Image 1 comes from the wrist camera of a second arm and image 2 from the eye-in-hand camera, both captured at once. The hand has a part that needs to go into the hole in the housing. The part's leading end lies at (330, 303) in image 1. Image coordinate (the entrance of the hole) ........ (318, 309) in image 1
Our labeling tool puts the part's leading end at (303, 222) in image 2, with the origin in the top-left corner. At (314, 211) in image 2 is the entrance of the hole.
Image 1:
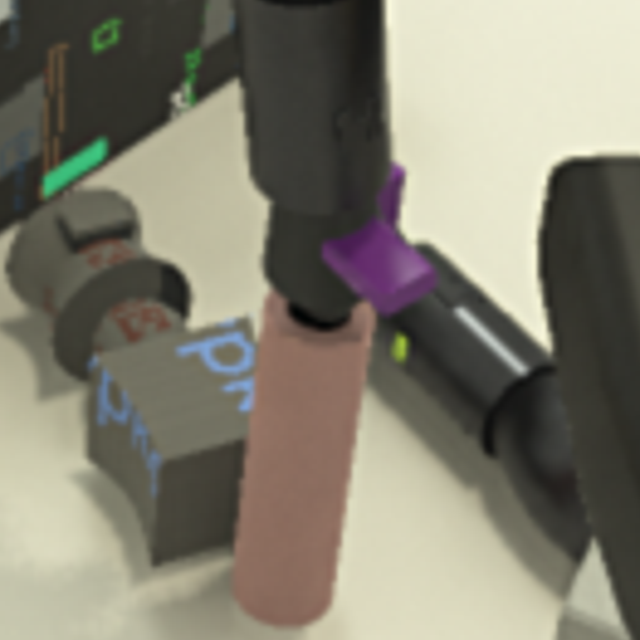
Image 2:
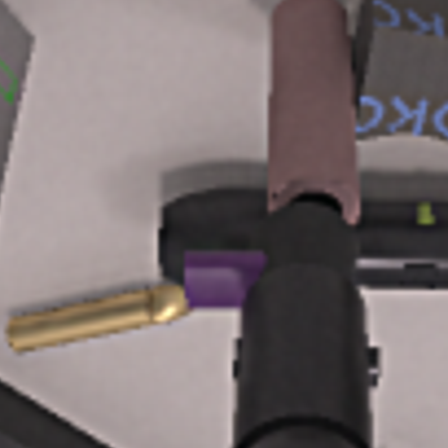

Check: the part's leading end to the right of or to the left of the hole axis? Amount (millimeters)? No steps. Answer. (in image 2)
left, 1.4 mm
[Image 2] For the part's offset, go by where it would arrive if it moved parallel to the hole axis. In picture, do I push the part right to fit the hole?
Yes
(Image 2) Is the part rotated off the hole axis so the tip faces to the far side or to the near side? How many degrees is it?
far side, 11.6 degrees
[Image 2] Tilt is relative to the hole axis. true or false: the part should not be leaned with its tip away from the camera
true
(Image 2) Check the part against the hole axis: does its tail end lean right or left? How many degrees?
left, 0.5 degrees
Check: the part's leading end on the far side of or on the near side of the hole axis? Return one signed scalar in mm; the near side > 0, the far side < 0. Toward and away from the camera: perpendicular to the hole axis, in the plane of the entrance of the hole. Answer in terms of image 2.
-0.4
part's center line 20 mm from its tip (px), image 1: (321, 170)
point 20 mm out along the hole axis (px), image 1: (337, 163)
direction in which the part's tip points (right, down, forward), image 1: [0.11, 0.82, 0.56]
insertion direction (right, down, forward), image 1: [-0.06, 0.89, 0.46]
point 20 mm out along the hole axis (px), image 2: (316, 322)
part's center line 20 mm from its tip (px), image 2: (303, 310)
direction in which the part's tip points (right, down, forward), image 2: [0.00, -0.57, 0.82]
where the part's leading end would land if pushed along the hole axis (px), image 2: (303, 213)
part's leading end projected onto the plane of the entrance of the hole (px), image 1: (329, 315)
